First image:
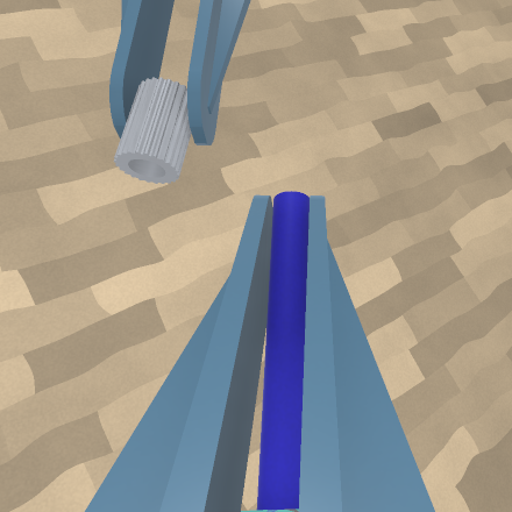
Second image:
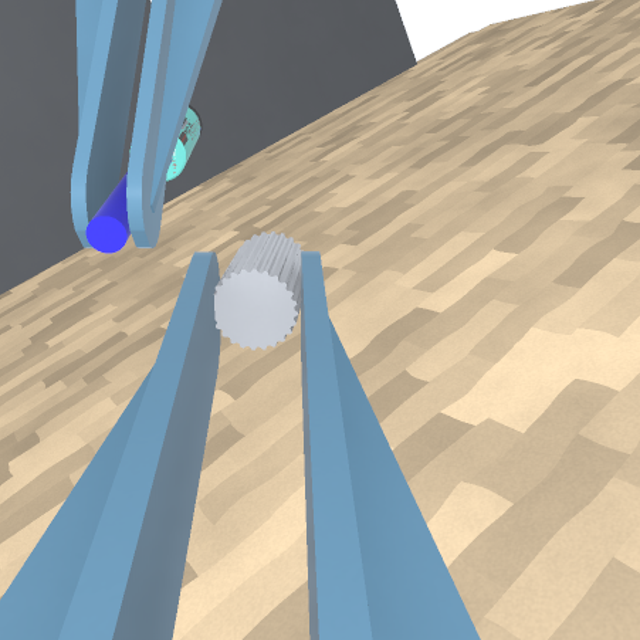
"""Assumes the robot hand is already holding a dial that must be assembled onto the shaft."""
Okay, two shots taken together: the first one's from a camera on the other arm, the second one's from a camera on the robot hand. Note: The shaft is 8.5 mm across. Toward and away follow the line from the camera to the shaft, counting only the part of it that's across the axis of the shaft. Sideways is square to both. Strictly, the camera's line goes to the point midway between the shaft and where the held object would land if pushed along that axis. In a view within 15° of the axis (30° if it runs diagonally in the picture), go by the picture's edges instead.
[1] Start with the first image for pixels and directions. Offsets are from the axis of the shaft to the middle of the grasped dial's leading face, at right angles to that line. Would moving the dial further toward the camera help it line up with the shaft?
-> Yes
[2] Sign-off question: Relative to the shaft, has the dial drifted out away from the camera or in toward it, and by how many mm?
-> Out away from the camera, 10.0 mm
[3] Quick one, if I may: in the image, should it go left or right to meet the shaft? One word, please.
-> right
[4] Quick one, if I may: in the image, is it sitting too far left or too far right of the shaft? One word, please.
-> left
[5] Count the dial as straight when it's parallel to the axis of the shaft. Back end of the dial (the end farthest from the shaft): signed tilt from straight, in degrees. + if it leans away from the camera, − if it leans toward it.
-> -6°
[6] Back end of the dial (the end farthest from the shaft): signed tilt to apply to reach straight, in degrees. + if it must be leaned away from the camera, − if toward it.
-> 6°
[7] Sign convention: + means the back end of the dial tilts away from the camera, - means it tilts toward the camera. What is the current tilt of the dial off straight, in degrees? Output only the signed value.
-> -6
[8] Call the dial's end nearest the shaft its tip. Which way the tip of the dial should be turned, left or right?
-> It should be turned to the right.
